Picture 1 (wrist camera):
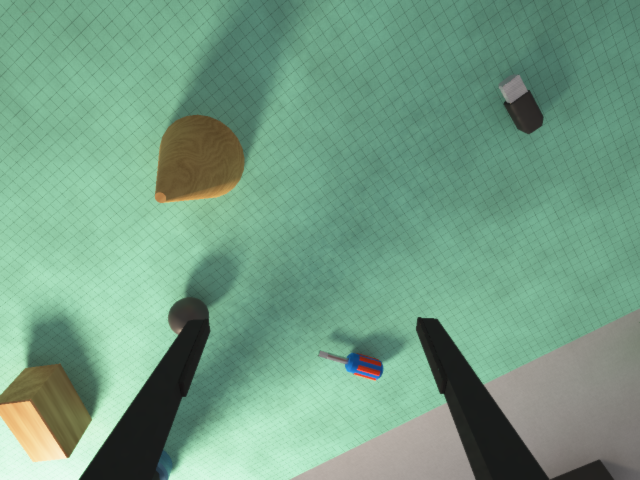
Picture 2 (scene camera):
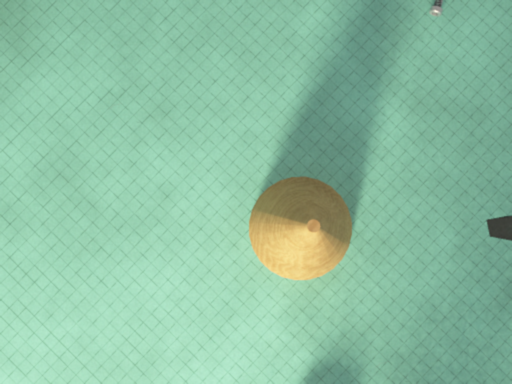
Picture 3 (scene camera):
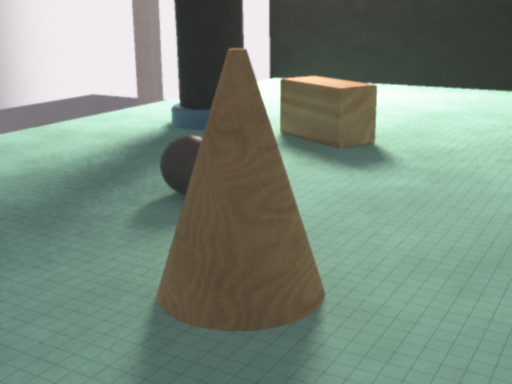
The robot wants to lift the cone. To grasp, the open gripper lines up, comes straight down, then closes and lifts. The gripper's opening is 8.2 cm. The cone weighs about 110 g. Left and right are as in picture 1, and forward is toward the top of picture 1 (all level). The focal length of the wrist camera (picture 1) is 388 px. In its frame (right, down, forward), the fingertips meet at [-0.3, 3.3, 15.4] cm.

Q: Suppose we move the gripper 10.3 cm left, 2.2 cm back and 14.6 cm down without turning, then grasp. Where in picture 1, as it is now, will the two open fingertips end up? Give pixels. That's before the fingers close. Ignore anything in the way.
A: [123, 228] and [232, 228]

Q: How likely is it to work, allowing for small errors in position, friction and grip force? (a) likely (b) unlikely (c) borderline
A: b

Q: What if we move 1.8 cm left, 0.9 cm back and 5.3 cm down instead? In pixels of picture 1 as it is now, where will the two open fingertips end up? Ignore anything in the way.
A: [202, 275] and [357, 274]

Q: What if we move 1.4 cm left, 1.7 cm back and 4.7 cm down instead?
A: [207, 295] and [364, 294]

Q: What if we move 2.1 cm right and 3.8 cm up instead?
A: [250, 401] and [514, 398]

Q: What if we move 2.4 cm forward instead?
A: [202, 272] and [423, 271]

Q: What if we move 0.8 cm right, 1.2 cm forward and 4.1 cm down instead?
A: [244, 250] and [414, 249]

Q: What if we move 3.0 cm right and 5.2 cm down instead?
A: [291, 261] and [449, 260]

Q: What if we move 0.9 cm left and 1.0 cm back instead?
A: [189, 344] and [390, 342]

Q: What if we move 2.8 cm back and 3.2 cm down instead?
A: [232, 329] and [394, 327]
